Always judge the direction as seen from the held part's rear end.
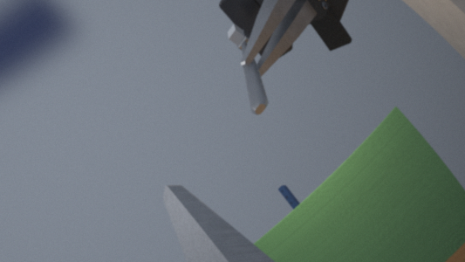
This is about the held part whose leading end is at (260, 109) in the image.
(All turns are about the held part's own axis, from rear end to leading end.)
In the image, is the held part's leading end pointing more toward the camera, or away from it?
Toward

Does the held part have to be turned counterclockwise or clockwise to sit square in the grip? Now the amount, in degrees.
Counterclockwise, 13 deg

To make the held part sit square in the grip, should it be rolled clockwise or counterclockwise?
Counterclockwise
